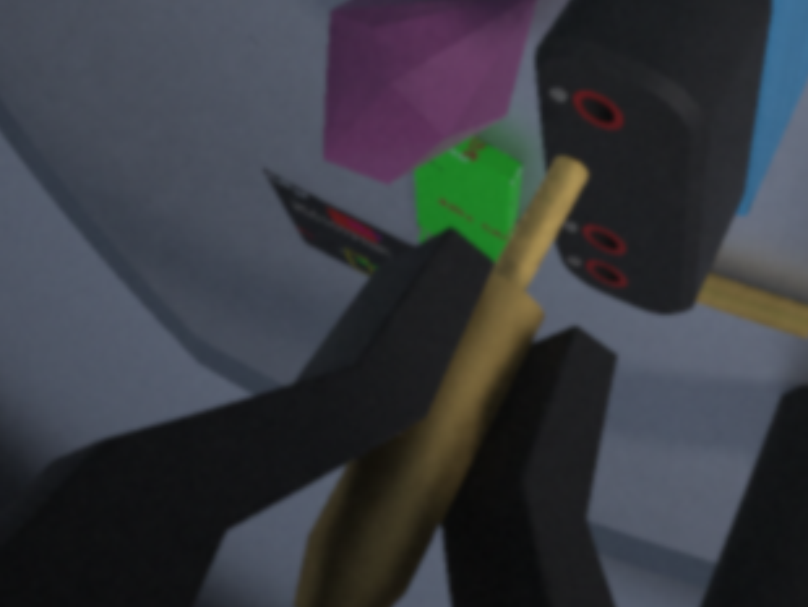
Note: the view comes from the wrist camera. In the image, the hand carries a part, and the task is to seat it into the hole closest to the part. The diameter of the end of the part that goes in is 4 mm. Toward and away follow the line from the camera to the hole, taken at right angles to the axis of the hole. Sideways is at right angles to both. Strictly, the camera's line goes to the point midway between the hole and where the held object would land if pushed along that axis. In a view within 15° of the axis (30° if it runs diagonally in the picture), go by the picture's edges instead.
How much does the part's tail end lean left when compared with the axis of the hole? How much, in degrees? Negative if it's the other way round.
-1
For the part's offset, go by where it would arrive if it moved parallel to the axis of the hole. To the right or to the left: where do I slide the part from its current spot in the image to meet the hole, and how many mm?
To the left, 1 mm
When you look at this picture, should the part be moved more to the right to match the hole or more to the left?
left
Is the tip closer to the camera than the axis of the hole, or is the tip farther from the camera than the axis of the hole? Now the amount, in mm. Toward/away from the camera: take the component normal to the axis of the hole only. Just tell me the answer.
Farther, 1 mm
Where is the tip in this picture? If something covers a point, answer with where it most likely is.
(573, 164)
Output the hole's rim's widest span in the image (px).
39 px
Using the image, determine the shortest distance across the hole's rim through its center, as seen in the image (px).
19 px
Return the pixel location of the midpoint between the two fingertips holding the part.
(494, 314)
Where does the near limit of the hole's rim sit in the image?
(603, 101)
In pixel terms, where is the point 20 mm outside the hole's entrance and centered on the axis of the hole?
(516, 248)
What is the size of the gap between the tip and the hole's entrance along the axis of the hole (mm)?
7 mm
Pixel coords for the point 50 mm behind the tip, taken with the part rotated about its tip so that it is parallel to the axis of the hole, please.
(351, 557)
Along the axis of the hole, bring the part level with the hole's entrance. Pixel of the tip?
(602, 116)
